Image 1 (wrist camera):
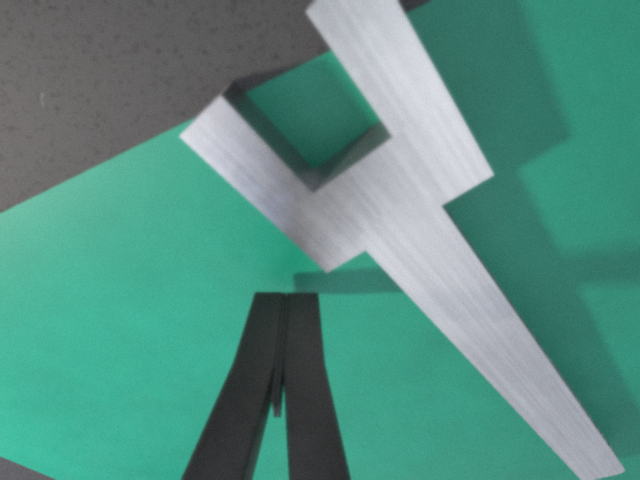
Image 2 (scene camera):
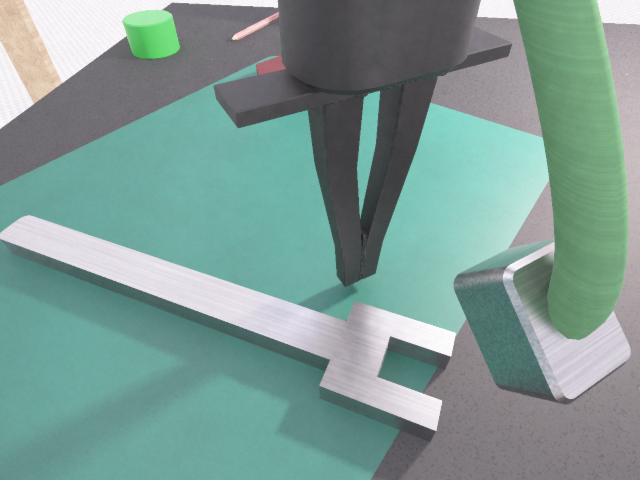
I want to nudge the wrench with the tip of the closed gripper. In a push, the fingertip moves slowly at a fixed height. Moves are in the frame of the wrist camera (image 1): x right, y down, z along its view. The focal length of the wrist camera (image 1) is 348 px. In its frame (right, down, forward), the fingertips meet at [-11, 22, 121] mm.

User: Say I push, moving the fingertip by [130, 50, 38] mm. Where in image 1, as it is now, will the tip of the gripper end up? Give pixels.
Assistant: [579, 396]

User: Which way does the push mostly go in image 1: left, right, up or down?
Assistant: right

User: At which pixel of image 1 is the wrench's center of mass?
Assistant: [496, 339]

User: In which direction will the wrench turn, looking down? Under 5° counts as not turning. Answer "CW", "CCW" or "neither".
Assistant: CCW
